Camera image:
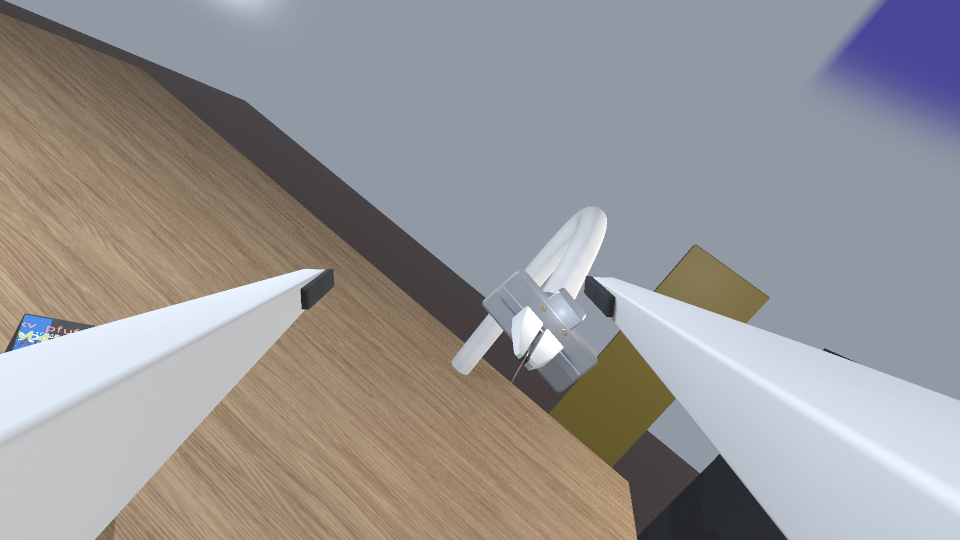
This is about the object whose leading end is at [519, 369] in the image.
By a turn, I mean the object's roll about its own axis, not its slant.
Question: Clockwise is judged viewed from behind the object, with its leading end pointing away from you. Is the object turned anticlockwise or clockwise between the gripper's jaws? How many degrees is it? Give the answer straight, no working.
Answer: clockwise, 19°
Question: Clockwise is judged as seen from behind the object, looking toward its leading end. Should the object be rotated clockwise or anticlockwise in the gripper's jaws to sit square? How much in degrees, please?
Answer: anticlockwise, 19°
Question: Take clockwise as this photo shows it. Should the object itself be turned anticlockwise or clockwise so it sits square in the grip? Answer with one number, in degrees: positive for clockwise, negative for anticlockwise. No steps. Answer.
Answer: 19
